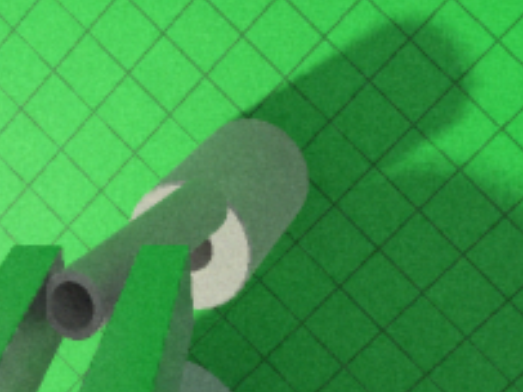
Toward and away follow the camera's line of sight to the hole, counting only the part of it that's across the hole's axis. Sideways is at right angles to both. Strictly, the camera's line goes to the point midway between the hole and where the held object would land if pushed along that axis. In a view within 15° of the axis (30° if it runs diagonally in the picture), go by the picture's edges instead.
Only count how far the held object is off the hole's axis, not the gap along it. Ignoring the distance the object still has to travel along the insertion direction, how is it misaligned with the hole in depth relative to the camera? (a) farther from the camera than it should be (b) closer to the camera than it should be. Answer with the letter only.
b
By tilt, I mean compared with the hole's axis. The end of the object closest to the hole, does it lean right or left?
It leans right.
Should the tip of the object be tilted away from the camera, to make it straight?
No
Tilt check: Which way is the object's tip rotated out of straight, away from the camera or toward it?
The tip is rotated 2° away from the camera.
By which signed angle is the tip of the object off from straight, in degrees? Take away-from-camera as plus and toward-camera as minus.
+2°
